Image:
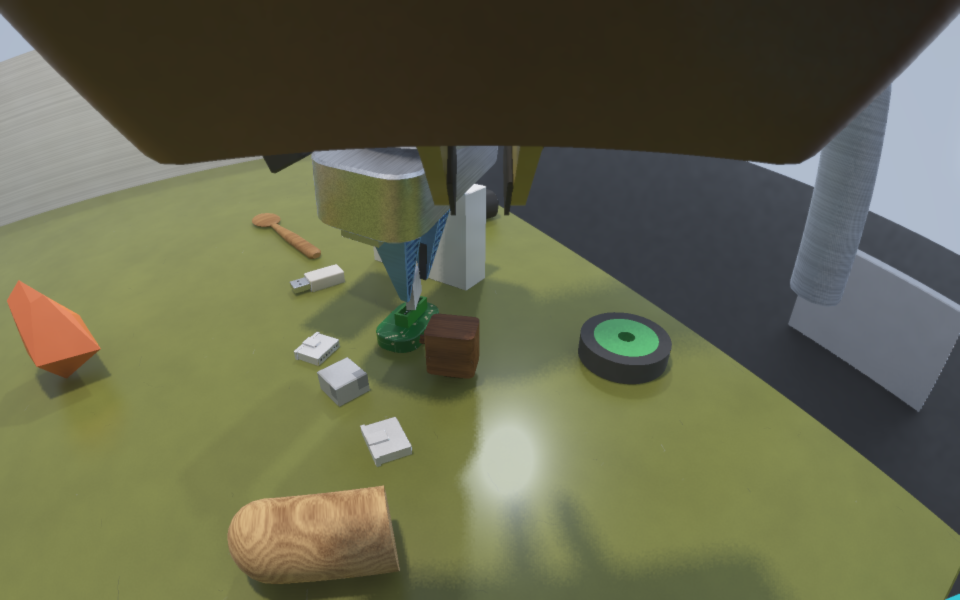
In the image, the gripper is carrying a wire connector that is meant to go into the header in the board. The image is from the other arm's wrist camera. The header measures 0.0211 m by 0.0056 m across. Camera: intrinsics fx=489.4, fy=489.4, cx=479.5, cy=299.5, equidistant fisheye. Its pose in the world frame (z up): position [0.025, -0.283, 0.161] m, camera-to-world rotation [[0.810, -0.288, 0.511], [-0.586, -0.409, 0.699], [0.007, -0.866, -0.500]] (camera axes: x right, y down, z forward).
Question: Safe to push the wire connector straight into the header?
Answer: No. Tilt the wire connector's top 3° away from the camera, pivoting on its lower end. Twist it 17° clockwise, as seen from its top. Shift the wire connector 2 mm left and 2 mm toward the camera. Then slide it straight in.

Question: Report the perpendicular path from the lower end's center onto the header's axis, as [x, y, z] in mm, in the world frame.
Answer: [-2.8, -0.5, 0.0]

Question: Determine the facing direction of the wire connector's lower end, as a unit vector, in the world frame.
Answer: [0.05, 0.04, -1.00]

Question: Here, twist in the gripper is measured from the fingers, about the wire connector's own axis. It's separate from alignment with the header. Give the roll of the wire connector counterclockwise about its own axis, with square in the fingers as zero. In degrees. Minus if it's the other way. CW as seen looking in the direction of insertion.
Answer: 17

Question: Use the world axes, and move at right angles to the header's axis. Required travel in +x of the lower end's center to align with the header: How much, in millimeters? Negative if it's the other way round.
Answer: -3

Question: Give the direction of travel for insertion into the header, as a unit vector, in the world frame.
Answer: [0.00, 0.00, -1.00]
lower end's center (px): (414, 300)
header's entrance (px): (410, 305)
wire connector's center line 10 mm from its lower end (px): (412, 285)
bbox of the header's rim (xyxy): [397, 296, 423, 315]
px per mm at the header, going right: 1.7
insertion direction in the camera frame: [-0.01, 0.87, 0.50]
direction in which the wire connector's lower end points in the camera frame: [0.01, 0.83, 0.55]
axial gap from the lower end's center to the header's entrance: 2 mm
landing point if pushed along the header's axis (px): (414, 303)
